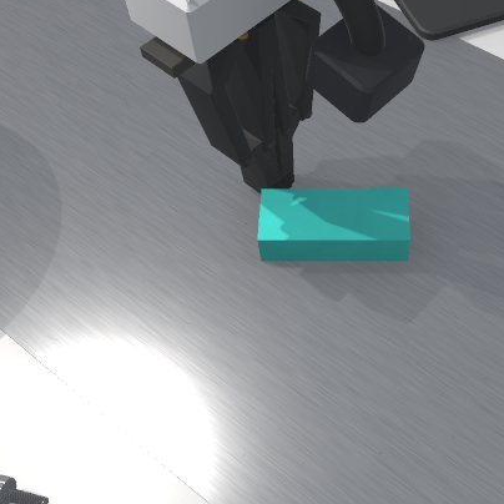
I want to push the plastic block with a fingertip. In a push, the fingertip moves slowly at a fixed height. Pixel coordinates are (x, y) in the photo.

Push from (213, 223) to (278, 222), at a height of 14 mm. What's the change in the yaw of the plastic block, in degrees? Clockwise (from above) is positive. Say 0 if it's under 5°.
0
